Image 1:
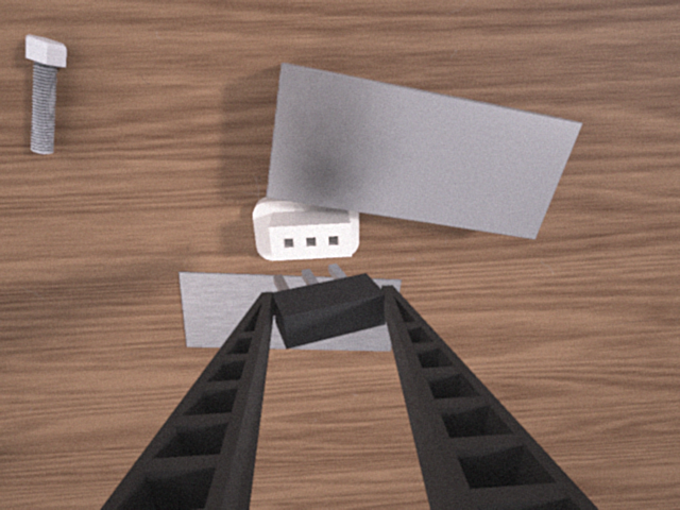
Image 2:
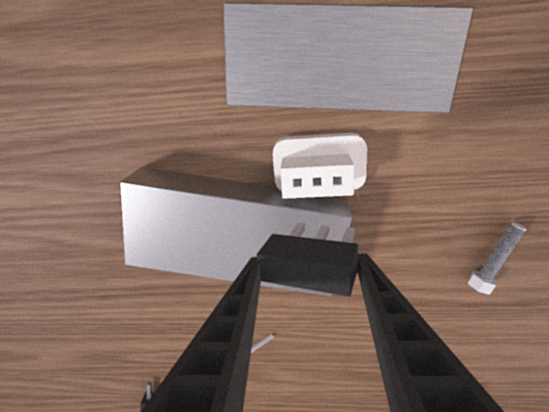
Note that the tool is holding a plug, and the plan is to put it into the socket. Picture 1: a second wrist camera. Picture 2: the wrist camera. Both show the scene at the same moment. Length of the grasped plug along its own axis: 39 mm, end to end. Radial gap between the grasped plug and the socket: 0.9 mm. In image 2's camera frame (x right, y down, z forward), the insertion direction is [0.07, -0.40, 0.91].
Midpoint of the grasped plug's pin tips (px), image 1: [305, 273]
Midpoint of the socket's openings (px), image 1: [310, 242]
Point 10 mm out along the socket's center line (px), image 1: [310, 250]
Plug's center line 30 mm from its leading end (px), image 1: [328, 308]
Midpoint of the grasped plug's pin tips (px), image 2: [325, 228]
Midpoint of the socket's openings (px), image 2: [317, 182]
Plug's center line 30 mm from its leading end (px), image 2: [308, 262]
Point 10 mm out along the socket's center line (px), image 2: [318, 187]
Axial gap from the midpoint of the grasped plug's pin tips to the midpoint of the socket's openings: 48 mm
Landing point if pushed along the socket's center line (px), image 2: [319, 192]
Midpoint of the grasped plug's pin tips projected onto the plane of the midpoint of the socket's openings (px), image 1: [307, 231]
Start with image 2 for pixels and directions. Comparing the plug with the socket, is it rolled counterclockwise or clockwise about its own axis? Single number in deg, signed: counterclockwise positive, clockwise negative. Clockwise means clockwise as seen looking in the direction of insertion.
0
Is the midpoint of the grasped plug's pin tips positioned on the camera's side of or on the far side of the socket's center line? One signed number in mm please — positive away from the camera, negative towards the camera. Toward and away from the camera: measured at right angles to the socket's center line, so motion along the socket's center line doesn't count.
7
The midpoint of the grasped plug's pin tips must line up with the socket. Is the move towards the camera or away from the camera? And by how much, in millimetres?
Towards, 7 mm
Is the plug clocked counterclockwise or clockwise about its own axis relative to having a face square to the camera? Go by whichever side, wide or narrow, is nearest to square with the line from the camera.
Counterclockwise
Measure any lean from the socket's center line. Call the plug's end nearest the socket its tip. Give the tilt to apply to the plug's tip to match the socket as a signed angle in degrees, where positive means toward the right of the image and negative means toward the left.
-17°
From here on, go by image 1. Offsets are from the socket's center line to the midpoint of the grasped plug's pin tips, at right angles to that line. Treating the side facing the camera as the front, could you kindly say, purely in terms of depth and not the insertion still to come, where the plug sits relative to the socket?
In front of it
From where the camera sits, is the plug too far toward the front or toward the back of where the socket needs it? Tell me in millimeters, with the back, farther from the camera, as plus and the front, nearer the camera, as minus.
-6 mm
